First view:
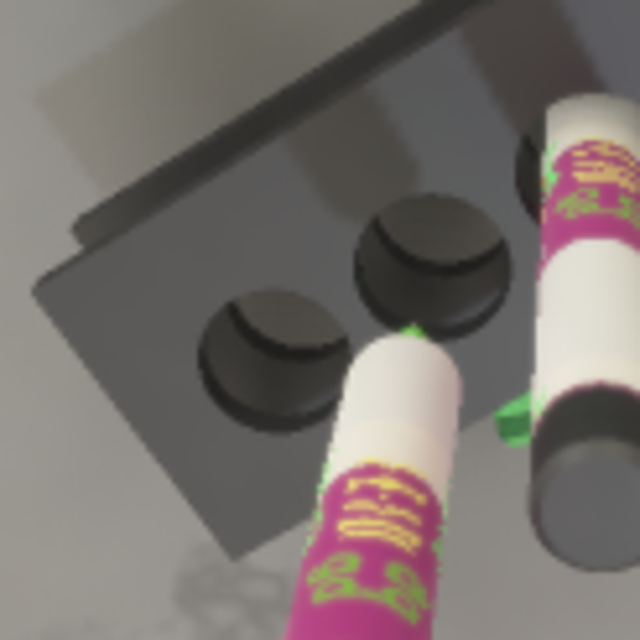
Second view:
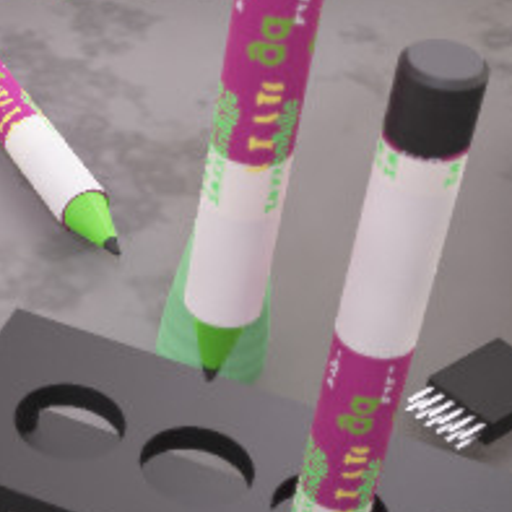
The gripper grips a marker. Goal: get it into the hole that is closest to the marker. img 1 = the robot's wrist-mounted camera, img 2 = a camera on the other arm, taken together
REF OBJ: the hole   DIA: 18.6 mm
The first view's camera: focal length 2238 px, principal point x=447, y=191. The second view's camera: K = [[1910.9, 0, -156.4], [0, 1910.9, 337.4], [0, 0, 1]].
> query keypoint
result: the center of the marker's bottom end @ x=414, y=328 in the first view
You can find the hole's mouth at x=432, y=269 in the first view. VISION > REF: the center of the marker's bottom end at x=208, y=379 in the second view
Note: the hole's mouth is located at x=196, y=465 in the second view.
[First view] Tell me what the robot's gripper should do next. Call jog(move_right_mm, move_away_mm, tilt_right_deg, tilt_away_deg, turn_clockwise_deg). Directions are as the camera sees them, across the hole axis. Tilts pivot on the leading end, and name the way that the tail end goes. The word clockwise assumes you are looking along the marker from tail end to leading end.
jog(0.8, -0.1, 0, 0, 0)

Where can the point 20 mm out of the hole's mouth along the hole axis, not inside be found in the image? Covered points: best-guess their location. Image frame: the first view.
x=420, y=335

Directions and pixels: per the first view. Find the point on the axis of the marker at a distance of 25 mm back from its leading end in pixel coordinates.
x=396, y=426

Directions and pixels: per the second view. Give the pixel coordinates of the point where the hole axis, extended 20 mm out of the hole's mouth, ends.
x=213, y=374

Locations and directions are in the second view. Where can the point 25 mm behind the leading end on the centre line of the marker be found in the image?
x=231, y=255

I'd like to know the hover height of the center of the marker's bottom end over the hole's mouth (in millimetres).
18 mm

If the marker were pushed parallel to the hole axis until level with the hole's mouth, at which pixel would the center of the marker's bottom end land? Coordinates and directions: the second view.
x=193, y=462

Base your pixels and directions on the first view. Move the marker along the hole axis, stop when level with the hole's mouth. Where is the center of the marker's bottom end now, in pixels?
x=425, y=268

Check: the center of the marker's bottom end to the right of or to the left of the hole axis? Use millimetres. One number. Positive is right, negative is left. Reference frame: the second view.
-1

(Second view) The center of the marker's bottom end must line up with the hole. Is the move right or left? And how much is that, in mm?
right, 1 mm
